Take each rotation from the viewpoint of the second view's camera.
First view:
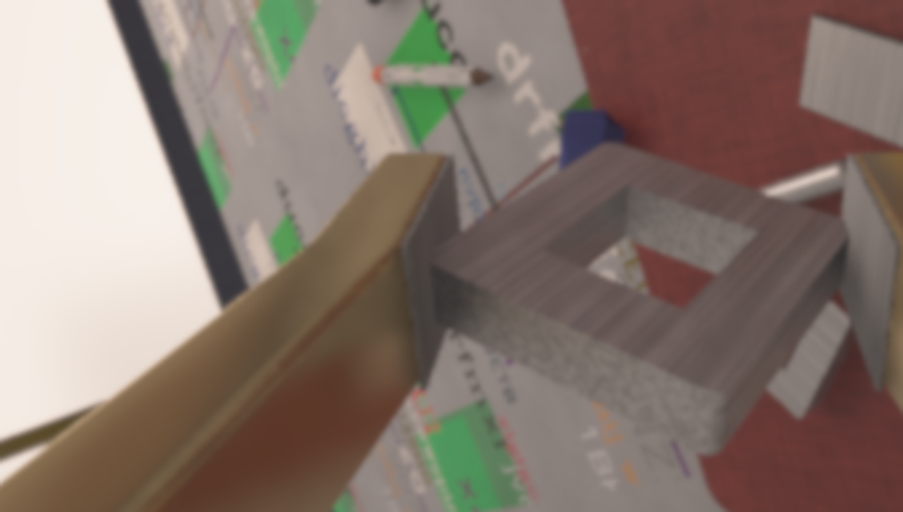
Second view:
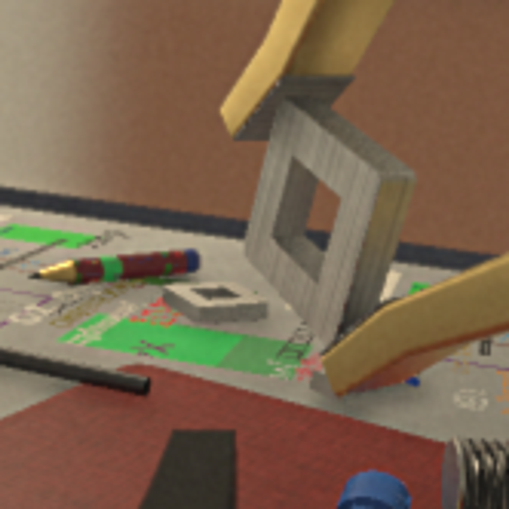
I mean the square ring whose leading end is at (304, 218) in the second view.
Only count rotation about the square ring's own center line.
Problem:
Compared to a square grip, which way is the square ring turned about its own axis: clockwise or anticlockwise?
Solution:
Anticlockwise
